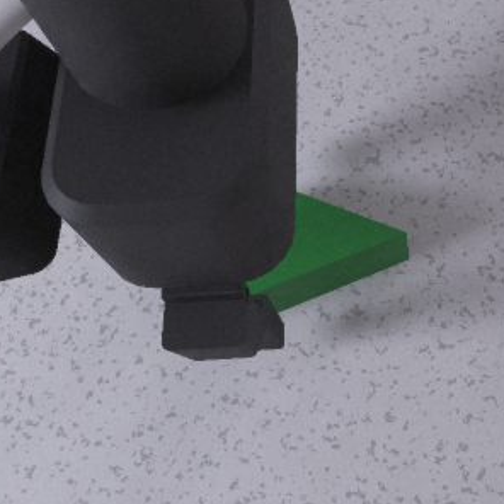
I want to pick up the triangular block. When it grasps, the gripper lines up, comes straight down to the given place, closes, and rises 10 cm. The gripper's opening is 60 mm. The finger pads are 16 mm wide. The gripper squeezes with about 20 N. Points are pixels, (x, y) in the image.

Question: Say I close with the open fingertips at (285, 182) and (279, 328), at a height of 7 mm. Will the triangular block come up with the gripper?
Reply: Yes
